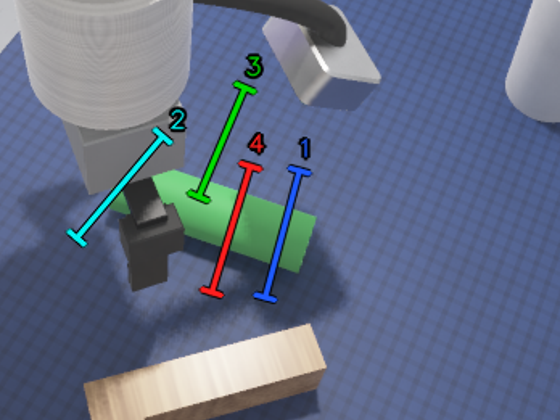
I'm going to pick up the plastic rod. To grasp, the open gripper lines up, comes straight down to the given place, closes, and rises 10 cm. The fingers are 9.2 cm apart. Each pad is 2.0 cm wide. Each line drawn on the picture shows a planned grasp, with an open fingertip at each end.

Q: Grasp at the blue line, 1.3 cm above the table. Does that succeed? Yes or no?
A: Yes
